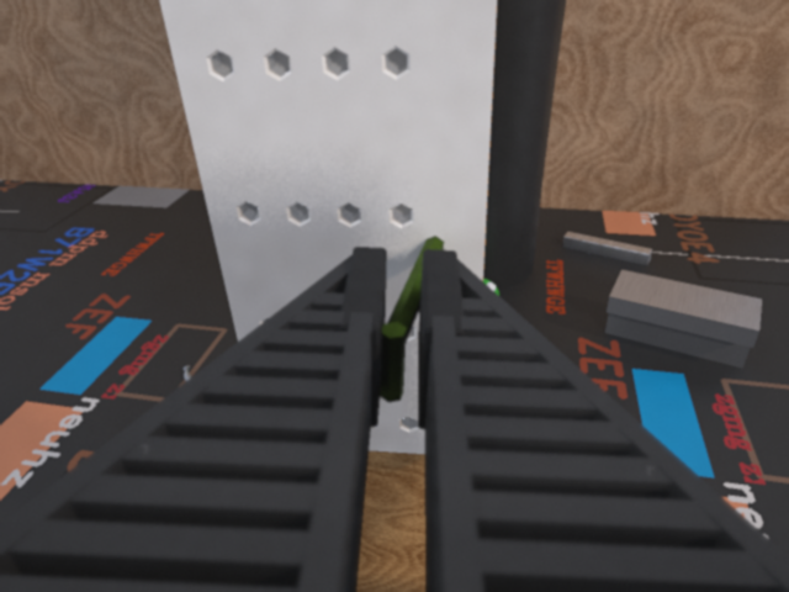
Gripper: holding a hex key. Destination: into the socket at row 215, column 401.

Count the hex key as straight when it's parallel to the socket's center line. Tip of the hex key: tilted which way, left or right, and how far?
8° to the right

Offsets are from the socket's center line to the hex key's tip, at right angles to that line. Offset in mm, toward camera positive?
-4.8 mm

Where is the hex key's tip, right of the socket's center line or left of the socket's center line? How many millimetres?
Right, 8.2 mm

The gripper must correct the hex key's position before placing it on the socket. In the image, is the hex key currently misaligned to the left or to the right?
To the right

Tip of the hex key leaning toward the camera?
Yes

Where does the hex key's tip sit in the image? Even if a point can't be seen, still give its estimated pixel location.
[435, 244]

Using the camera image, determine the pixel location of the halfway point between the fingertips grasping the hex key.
[403, 295]

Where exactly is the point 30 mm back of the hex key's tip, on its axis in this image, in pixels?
[400, 324]

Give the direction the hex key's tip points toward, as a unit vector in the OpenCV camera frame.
[0.25, -0.54, 0.81]

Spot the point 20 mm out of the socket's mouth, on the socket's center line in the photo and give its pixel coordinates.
[389, 262]

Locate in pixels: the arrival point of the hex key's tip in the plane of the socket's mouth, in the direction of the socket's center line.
[435, 243]

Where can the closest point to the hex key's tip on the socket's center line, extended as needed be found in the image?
[401, 216]

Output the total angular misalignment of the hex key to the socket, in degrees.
8°
